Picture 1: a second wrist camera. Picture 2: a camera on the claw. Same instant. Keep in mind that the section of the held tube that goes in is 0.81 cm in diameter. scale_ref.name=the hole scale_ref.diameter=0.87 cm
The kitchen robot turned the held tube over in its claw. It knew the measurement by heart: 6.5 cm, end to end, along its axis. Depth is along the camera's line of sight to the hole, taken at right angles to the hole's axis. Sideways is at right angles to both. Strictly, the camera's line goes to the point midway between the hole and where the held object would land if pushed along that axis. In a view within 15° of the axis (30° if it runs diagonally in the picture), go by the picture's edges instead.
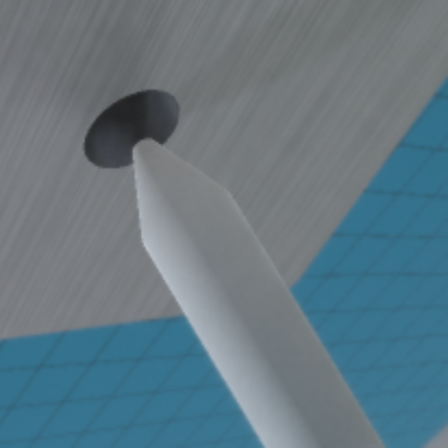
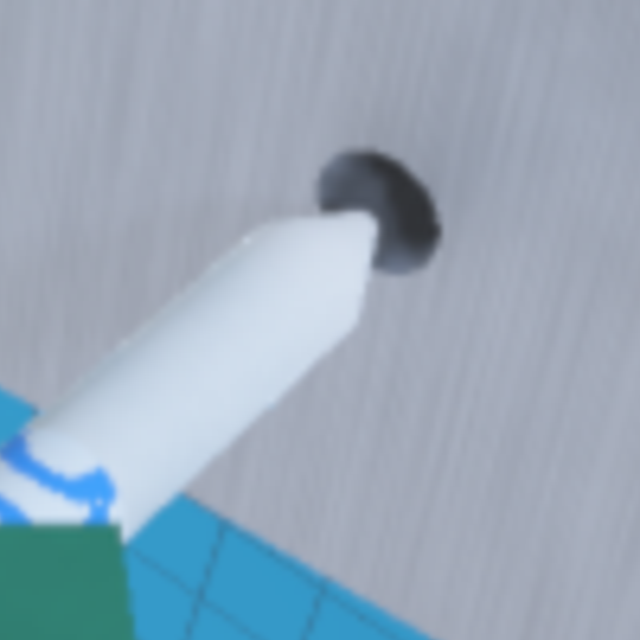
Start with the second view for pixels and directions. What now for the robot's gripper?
It's lined up and straight, so guide it straight in.
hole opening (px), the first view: [132, 130]
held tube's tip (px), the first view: [143, 147]
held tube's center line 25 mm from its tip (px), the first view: [297, 402]
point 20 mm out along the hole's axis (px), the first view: [260, 329]
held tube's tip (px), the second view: [362, 225]
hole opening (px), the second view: [377, 212]
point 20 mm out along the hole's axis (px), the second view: [193, 371]
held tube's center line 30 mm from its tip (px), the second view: [81, 478]
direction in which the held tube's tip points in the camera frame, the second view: [0.63, -0.43, 0.64]
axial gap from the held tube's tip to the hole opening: 1.8 mm
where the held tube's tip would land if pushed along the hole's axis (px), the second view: [377, 212]
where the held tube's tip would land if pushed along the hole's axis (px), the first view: [132, 130]
